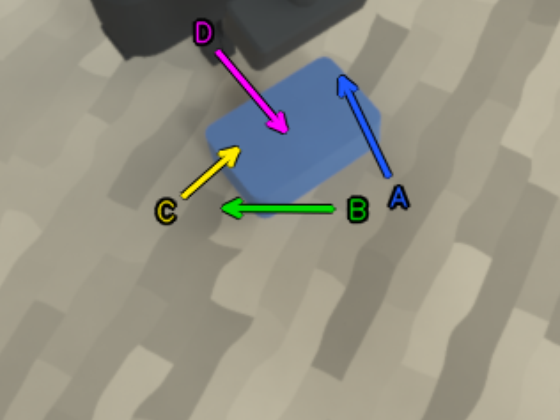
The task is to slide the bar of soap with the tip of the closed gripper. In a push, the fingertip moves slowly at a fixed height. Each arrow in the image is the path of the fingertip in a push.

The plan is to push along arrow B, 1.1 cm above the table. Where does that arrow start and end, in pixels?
From [331, 209] to [225, 208]

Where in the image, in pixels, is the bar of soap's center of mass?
[295, 135]

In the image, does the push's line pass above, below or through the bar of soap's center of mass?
Below it

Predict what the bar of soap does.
It slides, and turns clockwise by about 20° (seen from above).
